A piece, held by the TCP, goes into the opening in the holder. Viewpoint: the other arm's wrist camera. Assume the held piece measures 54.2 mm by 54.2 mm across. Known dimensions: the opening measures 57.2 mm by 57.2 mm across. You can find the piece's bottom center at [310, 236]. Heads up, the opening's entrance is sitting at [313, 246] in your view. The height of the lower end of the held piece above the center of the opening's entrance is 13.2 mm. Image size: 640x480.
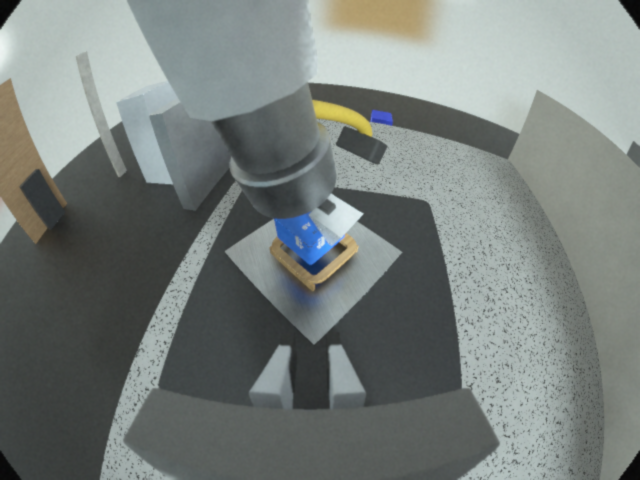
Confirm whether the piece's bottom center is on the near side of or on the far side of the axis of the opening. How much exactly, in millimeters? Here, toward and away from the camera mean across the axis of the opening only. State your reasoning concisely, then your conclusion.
Bottom at [310, 236], opening at [313, 246]
Gap along the axis ≈ 13.2 mm
Pushed straight in, it lands at [310, 243]
Its miss has a component of 2.5 px to the far side
Scale that way ≈ 0.69 px/mm
Offset = 2.5 / 0.69 = 3.6 mm
So: 3.6 mm to the far side

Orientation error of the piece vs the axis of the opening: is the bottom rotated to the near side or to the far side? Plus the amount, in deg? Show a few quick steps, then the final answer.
Bottom at [310, 236]
20 mm back along its center line: [310, 223]
If it were straight, that would be at [311, 223]
The difference has a component of 0.5 px to the near side
At about 0.69 px/mm, that's 0.5 / 0.69 = 0.7 mm
Its top leans asin(0.7 / 20) = 2° that way, so its bottom points to the far side
So: 2° to the far side

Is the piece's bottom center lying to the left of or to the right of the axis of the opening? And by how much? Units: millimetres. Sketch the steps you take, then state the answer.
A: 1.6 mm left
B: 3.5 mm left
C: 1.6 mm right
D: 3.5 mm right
Bottom at [310, 236], opening at [313, 246]
Gap along the axis ≈ 13.2 mm
Pushed straight in, it lands at [310, 243]
Its miss has a component of 3.1 px left
Scale that way ≈ 0.88 px/mm
Offset = 3.1 / 0.88 = 3.5 mm
So: B
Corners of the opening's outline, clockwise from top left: [278, 246], [313, 221], [349, 246], [314, 277]
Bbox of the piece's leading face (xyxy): [276, 211, 345, 265]
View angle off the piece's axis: 39°
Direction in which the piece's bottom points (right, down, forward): [-0.01, 0.62, 0.78]
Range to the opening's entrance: 26.8 cm
